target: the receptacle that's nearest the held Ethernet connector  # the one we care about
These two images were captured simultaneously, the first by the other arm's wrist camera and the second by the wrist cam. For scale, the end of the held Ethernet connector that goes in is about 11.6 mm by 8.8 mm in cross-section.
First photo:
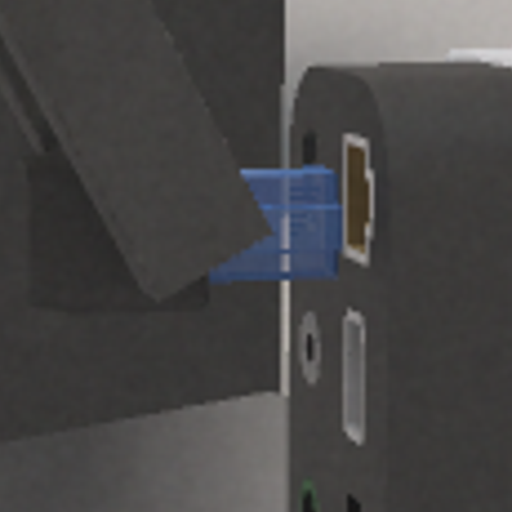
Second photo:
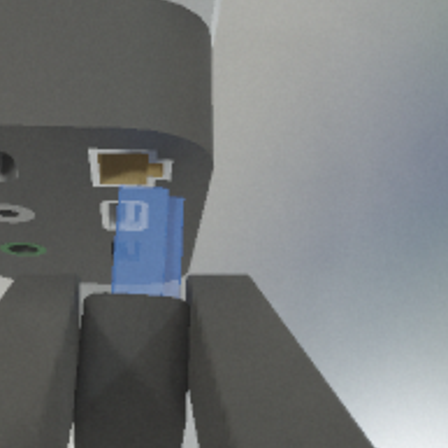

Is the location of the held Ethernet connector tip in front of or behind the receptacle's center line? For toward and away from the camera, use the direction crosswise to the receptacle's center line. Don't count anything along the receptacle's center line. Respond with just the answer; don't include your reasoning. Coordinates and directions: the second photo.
Behind

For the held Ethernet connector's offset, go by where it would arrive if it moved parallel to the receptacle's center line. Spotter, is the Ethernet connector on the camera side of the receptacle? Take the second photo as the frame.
No

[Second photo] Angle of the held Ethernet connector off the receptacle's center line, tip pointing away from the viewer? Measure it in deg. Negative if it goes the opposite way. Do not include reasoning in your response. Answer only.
0

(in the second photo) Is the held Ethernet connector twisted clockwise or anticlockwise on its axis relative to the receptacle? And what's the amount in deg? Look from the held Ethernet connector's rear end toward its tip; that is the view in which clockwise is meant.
0 deg

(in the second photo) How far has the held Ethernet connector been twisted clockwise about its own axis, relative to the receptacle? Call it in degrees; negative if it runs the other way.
0

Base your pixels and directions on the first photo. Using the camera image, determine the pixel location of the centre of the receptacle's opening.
(356, 198)

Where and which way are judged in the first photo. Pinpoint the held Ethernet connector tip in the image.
(331, 222)

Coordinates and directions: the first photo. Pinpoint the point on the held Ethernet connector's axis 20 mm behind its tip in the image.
(154, 227)

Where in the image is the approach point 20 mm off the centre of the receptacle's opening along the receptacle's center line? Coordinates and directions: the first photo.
(182, 204)

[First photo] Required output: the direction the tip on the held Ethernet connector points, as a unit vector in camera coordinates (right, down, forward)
[0.99, -0.04, 0.10]

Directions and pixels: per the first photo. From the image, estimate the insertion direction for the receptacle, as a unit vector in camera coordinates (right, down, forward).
[0.99, -0.04, 0.14]

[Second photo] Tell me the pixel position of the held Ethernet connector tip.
(143, 200)

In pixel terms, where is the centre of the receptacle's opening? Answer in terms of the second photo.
(123, 169)

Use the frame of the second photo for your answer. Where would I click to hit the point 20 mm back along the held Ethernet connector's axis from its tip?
(134, 347)

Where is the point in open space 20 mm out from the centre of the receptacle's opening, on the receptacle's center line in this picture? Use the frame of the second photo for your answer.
(118, 315)

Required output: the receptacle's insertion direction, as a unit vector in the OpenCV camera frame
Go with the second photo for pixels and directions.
[0.02, -0.90, 0.44]

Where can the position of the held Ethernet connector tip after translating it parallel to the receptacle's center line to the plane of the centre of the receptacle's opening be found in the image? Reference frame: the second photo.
(144, 175)

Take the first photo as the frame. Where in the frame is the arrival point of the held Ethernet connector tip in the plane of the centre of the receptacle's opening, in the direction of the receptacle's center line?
(363, 221)

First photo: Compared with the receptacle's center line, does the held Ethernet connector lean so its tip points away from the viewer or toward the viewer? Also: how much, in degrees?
2 deg toward

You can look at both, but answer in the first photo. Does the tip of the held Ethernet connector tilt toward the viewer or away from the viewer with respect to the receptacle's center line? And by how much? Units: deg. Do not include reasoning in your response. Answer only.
2 deg toward
